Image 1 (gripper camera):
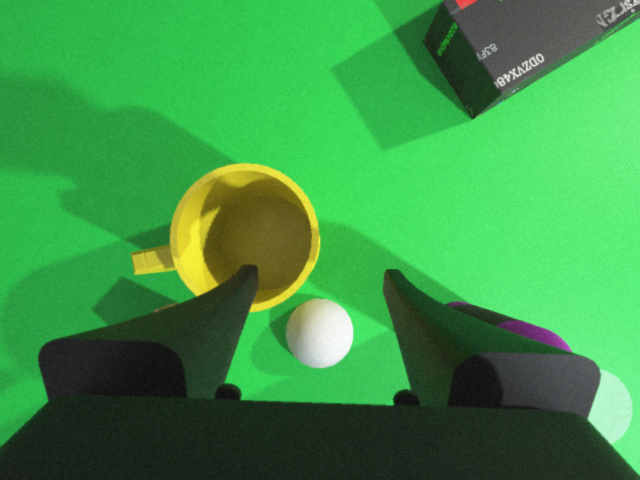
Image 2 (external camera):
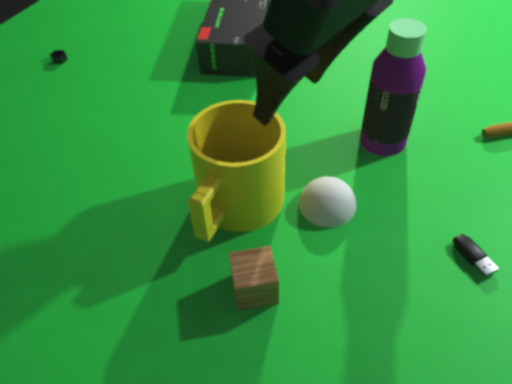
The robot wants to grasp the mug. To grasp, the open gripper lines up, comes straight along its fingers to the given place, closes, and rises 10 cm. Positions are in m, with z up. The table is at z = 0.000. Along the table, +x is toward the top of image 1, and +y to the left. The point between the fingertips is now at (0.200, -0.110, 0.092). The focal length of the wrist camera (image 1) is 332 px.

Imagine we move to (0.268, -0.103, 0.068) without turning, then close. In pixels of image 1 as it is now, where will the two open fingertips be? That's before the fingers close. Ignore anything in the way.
(255, 143) and (360, 146)

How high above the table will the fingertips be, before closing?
0.068 m

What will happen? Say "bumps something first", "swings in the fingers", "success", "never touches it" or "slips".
never touches it

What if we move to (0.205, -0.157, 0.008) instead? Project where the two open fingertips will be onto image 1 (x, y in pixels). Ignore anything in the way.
(349, 262) and (429, 264)

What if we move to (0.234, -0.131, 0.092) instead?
(306, 201) and (430, 204)

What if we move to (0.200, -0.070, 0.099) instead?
(159, 278) and (290, 282)

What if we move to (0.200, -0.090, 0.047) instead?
(239, 273) and (334, 276)

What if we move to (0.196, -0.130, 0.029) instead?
(310, 277) and (398, 279)

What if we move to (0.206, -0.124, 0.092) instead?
(291, 262) and (416, 266)

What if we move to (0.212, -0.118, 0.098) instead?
(275, 250) and (405, 254)

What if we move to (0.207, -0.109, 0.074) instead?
(263, 260) and (374, 263)
